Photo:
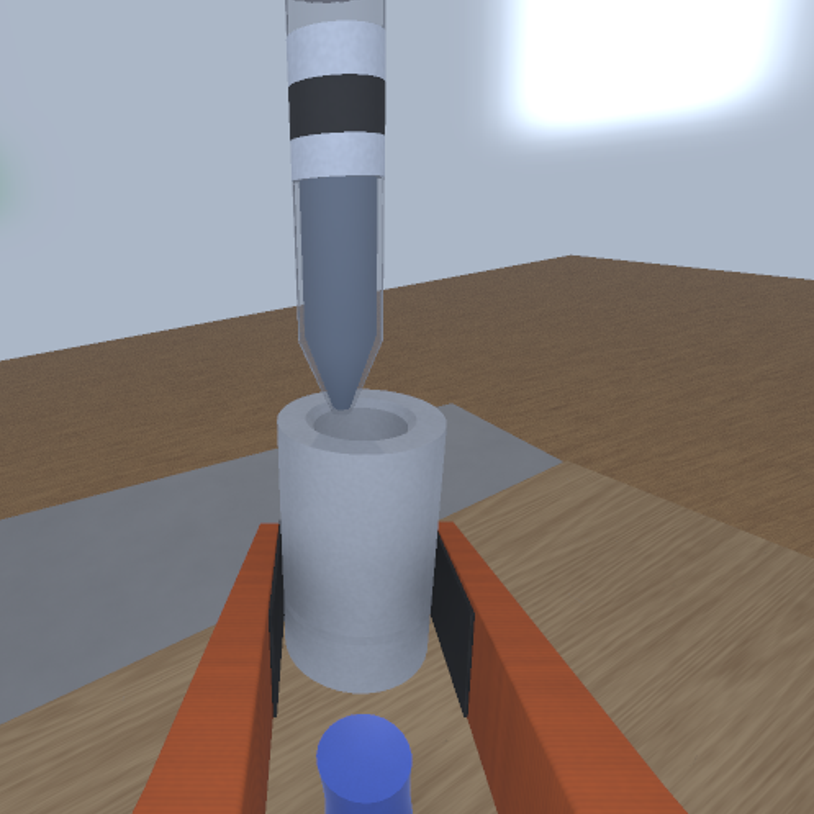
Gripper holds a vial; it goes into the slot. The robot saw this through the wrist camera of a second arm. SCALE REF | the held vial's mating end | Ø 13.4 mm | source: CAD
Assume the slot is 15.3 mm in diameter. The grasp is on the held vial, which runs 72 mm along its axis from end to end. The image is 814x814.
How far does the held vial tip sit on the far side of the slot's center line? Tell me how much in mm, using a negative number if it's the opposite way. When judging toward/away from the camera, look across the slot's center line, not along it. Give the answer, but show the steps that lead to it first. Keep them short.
Leading end at (341, 411), slot at (360, 417)
Gap along the axis ≈ 0.3 mm
Pushed straight in, it lands at (341, 413)
Its miss has a component of 3.8 px to the far side
Scale that way ≈ 2.34 px/mm
Offset = 3.8 / 2.34 = 1.6 mm
So: +1.6
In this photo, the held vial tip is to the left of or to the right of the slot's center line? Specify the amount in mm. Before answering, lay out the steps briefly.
Leading end at (341, 411), slot at (360, 417)
Gap along the axis ≈ 0.3 mm
Pushed straight in, it lands at (341, 413)
Its miss has a component of 19.0 px left
Scale that way ≈ 6.12 px/mm
Offset = 19.0 / 6.12 = 3.1 mm
So: Left, 3.1 mm
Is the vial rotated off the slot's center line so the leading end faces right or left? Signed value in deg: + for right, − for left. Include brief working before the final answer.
Leading end at (341, 411)
50 mm back along its center line: (336, 67)
If it were straight, that would be at (345, 61)
The difference has a component of 9.5 px left
At about 7.44 px/mm, that's 9.5 / 7.44 = 1.3 mm
Its back end leans asin(1.3 / 50) = 1° that way, so its leading end points right
So: +1
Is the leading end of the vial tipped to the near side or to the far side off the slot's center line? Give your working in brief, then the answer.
If it were straight, the vial would be seen about 68° from end-on
It's seen about 71° from end-on
Its back end leans 71 - 68 = 3° to the far side, so its leading end points to the near side
So: Near side
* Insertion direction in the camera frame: [0.02, 0.92, 0.38]
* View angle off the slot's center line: 67 degrees
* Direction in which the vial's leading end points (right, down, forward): [0.04, 0.95, 0.32]
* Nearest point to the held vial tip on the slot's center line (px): (360, 415)
